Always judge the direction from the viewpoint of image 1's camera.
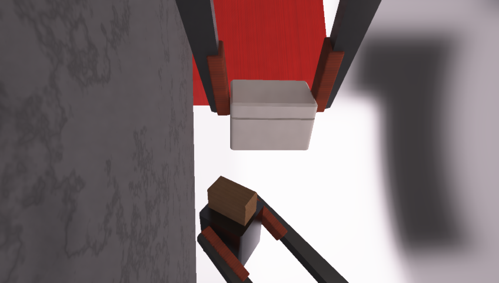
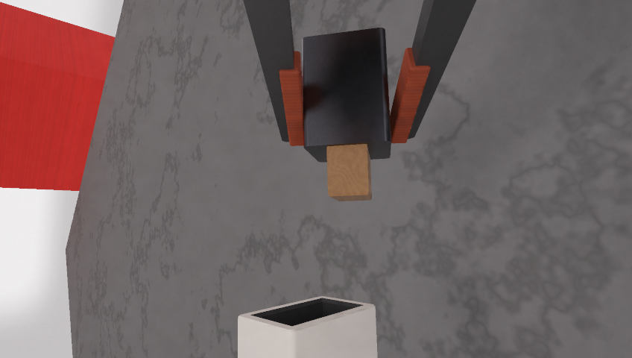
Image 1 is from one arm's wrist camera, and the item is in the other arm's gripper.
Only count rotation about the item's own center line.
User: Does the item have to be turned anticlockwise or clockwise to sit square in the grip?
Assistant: clockwise
